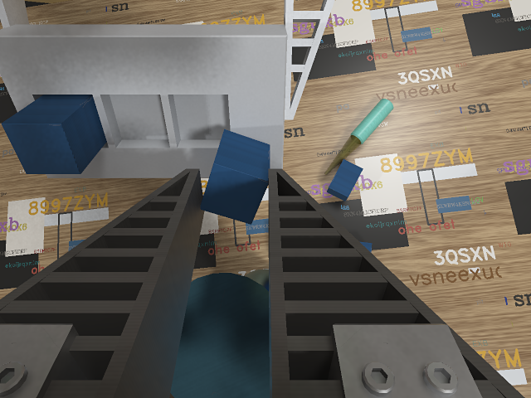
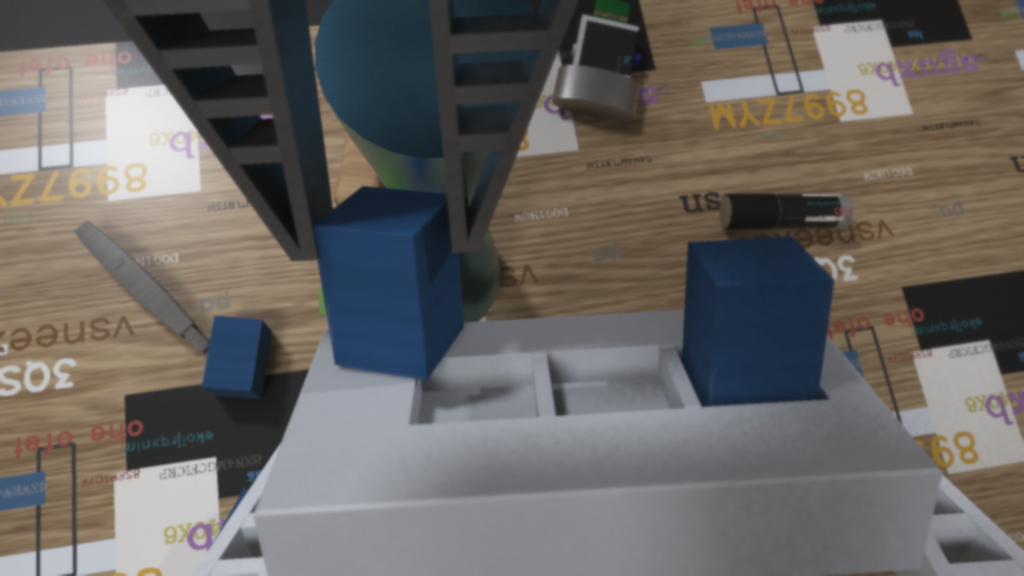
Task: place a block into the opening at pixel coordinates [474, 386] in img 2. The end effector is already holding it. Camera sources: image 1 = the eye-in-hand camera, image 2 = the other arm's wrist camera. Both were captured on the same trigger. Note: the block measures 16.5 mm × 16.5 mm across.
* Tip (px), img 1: (240, 157)
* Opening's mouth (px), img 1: (201, 122)
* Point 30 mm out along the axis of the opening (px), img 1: (184, 170)
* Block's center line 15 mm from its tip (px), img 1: (236, 178)
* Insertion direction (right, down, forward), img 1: [0.00, -0.60, 0.80]
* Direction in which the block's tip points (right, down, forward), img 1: [0.02, -0.54, 0.84]
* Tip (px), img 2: (401, 346)
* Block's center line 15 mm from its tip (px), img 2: (392, 268)
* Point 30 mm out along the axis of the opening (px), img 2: (460, 204)
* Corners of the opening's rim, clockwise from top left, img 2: (418, 359), (531, 352), (539, 417), (408, 425)
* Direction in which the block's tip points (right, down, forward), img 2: [0.03, 0.87, 0.49]
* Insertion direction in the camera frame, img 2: [0.05, 0.90, 0.43]
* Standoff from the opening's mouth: 0.09 cm
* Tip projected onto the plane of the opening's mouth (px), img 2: (402, 350)
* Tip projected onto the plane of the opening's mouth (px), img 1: (240, 156)

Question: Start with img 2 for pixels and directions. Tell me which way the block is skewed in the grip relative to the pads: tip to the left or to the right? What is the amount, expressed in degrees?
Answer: Left, 1°

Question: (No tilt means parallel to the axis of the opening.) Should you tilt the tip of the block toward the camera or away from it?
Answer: toward

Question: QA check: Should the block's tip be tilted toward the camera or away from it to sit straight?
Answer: The tip should be tilted 4° toward the camera.

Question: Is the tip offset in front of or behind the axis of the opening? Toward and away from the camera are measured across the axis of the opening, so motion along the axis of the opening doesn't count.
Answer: Behind

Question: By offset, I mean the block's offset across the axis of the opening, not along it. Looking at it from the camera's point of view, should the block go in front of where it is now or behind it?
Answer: front

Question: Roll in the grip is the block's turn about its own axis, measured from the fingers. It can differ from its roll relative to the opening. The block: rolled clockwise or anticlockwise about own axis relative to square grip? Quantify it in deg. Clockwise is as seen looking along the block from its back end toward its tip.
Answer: Clockwise, 20°

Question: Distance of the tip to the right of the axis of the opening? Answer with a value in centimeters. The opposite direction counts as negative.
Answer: -1.11

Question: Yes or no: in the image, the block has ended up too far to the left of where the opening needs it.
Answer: Yes

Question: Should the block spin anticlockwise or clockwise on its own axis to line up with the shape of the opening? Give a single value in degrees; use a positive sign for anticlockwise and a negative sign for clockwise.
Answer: 20

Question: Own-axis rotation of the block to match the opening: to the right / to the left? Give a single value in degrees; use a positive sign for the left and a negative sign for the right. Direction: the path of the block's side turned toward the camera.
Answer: -20

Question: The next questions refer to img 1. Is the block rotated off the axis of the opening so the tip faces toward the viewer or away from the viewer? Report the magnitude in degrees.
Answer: Away, 3°

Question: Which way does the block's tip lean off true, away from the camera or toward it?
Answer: Away
